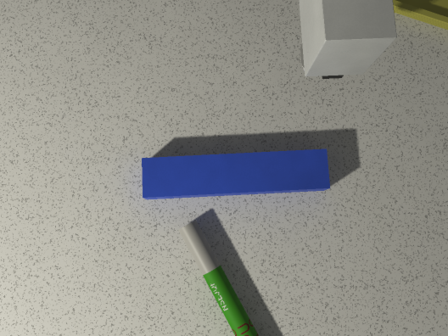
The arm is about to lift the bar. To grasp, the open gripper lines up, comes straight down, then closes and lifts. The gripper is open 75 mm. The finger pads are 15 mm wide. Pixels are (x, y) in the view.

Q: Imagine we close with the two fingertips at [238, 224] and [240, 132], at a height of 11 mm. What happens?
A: It's held firmly, and lifts cleanly.
